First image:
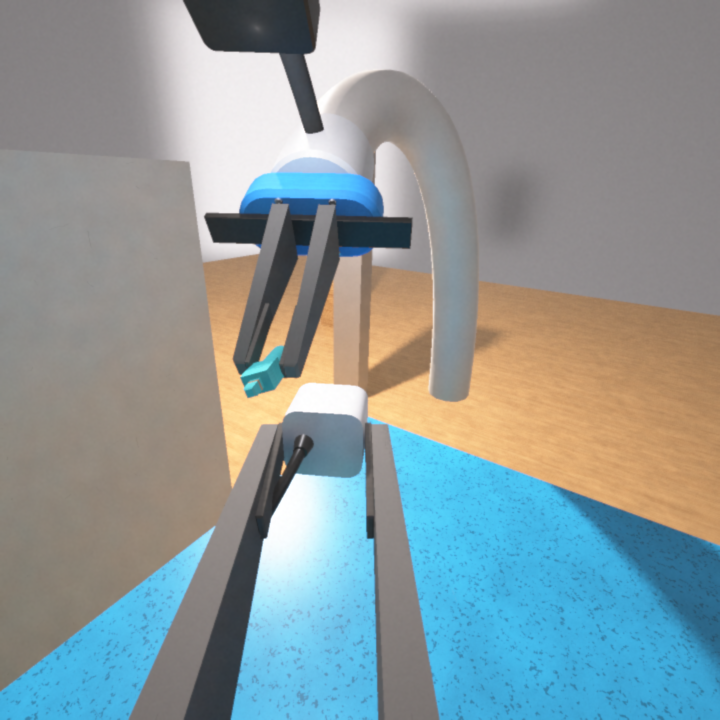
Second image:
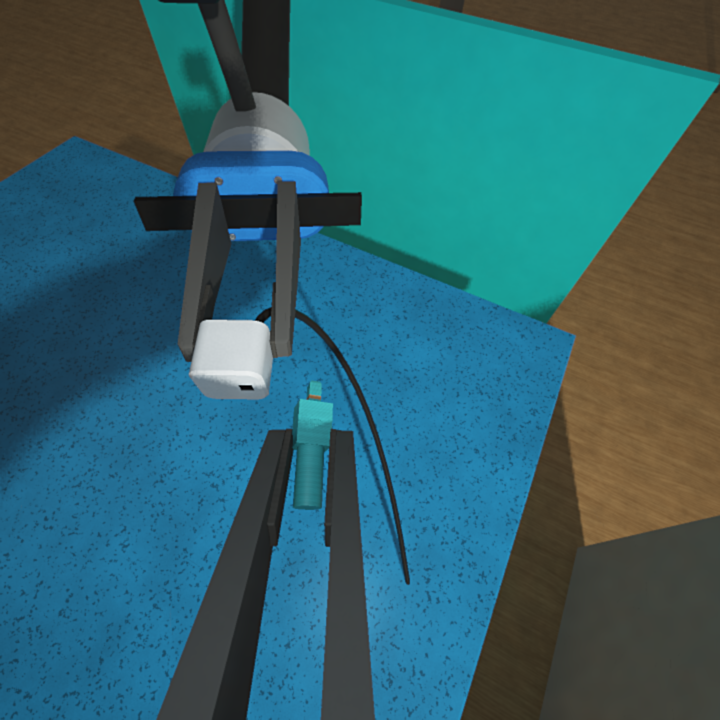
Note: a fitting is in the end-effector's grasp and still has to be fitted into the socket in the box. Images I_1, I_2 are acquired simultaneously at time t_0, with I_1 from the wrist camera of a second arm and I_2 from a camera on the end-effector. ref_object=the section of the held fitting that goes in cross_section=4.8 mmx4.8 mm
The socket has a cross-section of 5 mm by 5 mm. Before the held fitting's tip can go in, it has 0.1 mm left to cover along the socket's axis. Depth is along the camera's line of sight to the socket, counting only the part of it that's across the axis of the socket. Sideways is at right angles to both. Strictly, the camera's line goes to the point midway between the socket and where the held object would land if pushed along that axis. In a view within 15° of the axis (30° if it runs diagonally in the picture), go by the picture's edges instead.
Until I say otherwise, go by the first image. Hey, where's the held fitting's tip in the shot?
[249, 393]
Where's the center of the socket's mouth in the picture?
[317, 410]
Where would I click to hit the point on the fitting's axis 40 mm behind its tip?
[276, 359]
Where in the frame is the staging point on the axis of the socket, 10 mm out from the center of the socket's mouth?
[321, 400]
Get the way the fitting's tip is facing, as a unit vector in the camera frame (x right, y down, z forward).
[-0.09, 0.36, -0.93]
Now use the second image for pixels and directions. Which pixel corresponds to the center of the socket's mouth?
[246, 387]
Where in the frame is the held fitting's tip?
[314, 382]
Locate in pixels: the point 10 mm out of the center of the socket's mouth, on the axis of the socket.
[243, 410]
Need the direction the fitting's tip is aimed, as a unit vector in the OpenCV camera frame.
[0.00, -0.88, 0.47]
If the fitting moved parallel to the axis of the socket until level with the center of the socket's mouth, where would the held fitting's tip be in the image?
[314, 382]
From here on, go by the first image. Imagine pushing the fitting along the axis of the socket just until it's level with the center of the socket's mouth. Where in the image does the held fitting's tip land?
[249, 393]
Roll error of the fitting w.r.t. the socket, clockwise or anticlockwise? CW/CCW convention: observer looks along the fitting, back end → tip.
clockwise
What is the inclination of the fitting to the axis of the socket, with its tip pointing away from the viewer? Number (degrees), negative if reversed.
0.0
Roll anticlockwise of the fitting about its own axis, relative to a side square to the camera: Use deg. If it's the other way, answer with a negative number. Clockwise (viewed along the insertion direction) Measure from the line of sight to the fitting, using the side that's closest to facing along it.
+32.7
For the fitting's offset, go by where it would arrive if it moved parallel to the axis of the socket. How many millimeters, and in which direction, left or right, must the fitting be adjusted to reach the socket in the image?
27.8 mm, right
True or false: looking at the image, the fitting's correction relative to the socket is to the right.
True
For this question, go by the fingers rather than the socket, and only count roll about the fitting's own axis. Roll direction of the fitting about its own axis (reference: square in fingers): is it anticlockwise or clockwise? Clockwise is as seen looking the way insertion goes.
clockwise
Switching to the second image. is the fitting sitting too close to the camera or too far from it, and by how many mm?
too close to the camera, 11.1 mm
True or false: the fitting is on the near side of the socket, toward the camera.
True
